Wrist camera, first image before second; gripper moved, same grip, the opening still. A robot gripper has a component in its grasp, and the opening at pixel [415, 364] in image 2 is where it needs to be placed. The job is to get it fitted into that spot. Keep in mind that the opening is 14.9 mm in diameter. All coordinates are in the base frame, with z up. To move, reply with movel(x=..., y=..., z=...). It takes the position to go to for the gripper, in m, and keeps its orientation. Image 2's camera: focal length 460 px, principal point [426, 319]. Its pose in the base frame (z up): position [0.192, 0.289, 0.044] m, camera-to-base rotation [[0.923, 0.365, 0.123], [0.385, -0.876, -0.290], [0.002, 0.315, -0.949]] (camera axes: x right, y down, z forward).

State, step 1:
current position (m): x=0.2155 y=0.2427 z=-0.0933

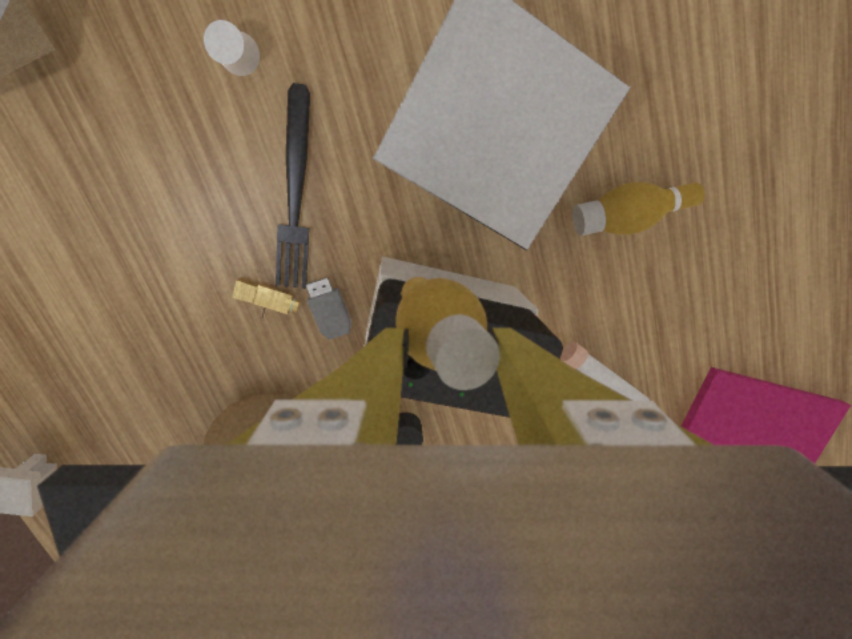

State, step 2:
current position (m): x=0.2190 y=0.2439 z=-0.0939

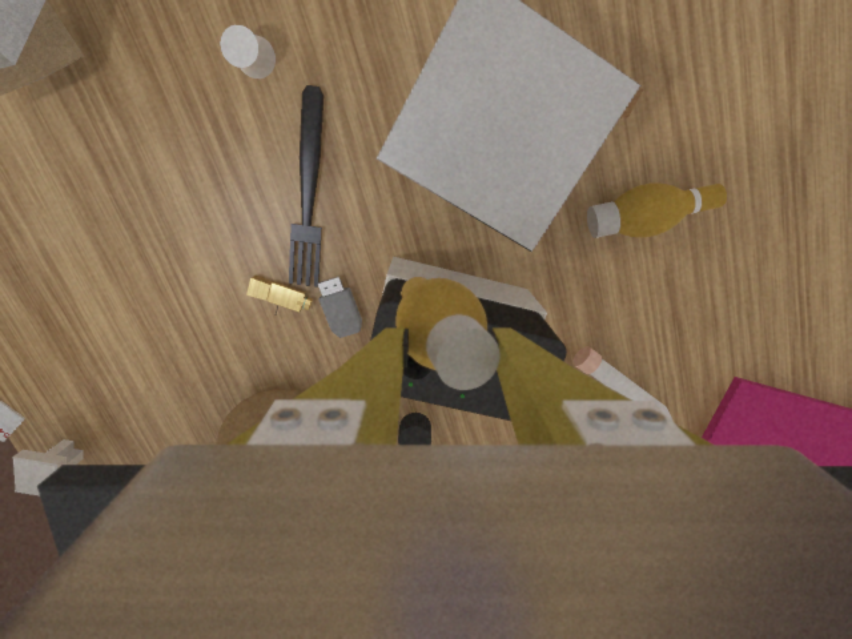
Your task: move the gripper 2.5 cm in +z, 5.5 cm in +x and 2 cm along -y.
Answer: movel(x=0.2740, y=0.2239, z=-0.0689)
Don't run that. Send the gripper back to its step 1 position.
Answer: movel(x=0.2155, y=0.2427, z=-0.0933)
